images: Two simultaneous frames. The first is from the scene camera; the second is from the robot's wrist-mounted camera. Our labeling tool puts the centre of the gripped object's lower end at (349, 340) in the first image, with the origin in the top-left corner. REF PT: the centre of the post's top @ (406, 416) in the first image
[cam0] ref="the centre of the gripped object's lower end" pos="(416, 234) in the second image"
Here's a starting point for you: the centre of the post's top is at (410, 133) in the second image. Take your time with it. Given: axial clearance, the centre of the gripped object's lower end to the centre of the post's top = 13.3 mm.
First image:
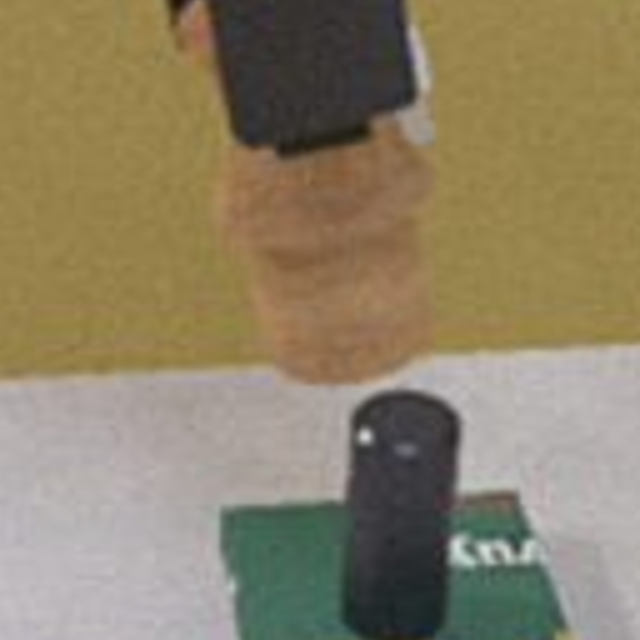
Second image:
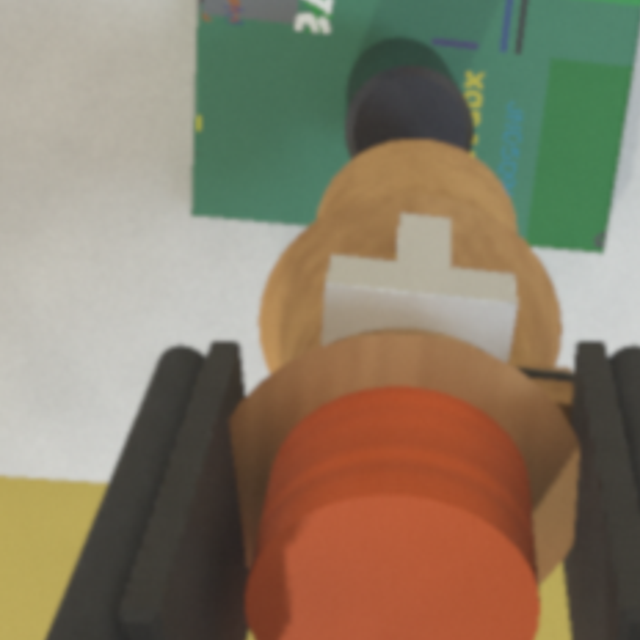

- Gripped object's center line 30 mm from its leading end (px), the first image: (313, 136)
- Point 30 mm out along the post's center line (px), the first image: (420, 222)
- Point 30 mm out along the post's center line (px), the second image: (422, 188)
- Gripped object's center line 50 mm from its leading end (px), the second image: (399, 517)
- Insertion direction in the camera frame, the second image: [-0.07, -0.39, 0.92]
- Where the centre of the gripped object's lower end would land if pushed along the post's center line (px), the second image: (411, 206)
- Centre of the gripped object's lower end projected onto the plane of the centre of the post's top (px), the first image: (345, 424)

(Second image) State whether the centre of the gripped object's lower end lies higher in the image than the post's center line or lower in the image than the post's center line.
Lower

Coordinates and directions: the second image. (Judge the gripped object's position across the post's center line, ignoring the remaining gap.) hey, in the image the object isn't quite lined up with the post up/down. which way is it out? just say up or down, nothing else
down

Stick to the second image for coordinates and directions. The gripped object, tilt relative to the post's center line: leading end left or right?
Right

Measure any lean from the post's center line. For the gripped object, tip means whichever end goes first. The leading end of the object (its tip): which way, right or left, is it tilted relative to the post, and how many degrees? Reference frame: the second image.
Right, 4°

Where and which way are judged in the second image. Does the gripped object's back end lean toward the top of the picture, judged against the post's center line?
No
